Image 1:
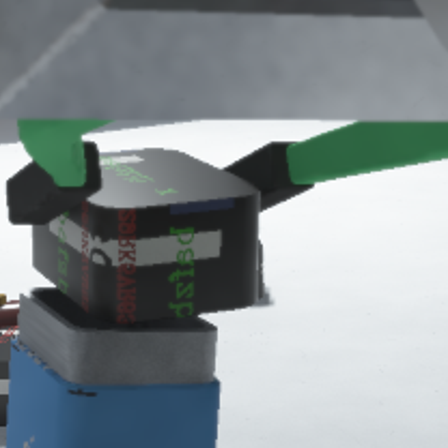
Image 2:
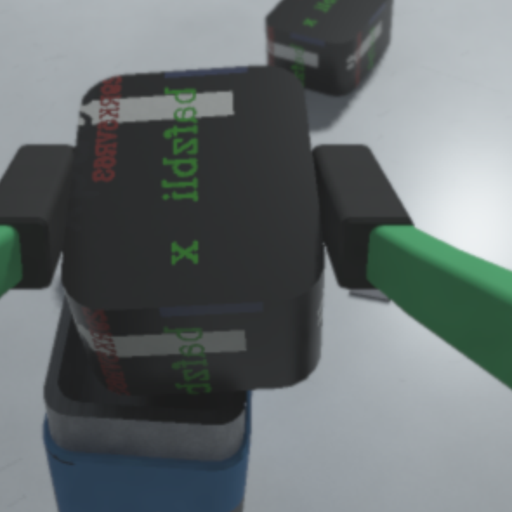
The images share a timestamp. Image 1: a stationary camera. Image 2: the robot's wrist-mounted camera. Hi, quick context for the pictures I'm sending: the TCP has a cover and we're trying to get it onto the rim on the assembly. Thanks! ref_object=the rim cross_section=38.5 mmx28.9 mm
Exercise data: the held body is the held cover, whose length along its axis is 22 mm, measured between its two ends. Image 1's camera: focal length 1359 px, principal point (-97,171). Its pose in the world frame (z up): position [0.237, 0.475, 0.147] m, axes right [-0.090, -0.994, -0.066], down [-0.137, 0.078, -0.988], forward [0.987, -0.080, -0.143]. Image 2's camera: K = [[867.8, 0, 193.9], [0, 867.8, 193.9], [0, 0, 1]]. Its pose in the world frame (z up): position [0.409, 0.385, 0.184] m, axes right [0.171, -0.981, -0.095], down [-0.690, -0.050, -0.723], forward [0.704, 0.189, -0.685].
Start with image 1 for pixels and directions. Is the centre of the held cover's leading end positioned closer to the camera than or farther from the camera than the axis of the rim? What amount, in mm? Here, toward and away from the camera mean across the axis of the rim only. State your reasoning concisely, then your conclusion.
Image 1: leading end at (139,282), rim at (114,308)
Image 2: leading end at (204,268), rim at (155,310)
Let g be the gap along the axis, d the offset away from image 1's camera, and s the offset to the right in image 1
s ≈ 4.6 mm
In image 1 it looks 5.5 mm out along the axis: 0.98 g + 0.21 d = 5.5
In image 2 it looks 6.3 mm out along the axis: 0.62 g + 0.69 d - 0.37 s = 6.3
Solving: g = 3.9 mm, d = 8.1 mm
So: farther, 8.1 mm
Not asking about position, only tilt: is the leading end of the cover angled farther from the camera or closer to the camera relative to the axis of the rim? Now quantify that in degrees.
farther, 7°
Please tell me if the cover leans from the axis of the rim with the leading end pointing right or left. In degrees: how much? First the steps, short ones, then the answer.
Leading end at (139,282)
20 mm back along its center line: (140,185)
If it were straight, that would be at (145,183)
The difference has a component of 5.3 px left
At about 5.18 px/mm, that's 5.3 / 5.18 = 1.0 mm
Its rear end leans asin(1.0 / 20) = 3° that way, so its leading end points right
So: right, 3°
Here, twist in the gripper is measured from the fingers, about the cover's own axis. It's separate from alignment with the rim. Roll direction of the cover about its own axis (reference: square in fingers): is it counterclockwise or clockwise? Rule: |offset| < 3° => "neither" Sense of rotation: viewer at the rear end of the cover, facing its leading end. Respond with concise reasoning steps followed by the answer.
Across its leading end, its midline runs from (60,291) to (215,273)
Square in the fingers, that would run from (60,291) to (215,273)
So it's rolled about 0°
So: neither
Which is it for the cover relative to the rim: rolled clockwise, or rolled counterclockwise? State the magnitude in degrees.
counterclockwise, 4°
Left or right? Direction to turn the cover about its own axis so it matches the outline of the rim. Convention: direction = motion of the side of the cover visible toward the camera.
left
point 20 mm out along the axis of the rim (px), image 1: (120,206)
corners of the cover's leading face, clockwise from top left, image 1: (23,261), (168,244), (270,306), (104,327)
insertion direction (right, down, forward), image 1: [-0.04, 0.99, 0.12]
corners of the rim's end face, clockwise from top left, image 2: (81,216), (251,226), (245,427), (37,413)
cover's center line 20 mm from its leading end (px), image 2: (192,183)
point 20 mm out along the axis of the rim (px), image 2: (152,219)
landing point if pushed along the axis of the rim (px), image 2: (203,284)
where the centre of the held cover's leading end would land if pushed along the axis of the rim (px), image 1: (138,301)
